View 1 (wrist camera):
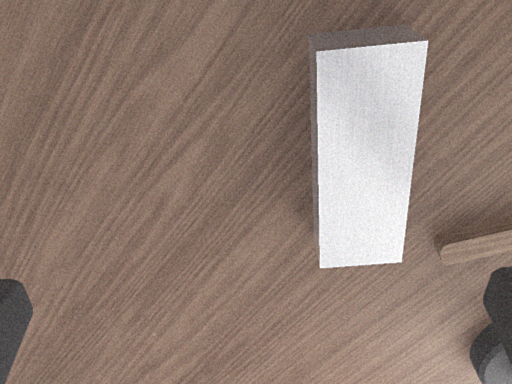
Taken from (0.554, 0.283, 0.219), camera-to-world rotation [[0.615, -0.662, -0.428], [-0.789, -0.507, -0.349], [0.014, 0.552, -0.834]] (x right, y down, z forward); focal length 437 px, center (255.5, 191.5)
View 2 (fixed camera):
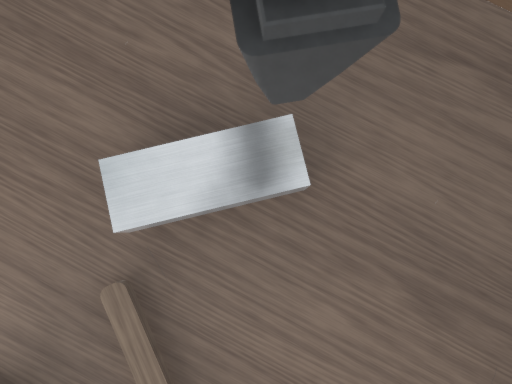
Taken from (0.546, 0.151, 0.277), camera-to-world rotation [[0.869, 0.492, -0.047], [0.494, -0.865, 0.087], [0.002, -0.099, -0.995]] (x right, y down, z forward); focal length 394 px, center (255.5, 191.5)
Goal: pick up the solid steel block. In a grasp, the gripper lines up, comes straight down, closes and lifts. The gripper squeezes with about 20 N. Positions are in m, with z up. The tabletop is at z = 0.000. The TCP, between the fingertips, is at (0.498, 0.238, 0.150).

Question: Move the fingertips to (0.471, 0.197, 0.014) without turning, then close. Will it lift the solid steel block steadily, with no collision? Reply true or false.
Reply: false

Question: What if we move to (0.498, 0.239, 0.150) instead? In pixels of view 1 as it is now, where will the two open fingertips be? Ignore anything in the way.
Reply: (25, 294) and (485, 283)
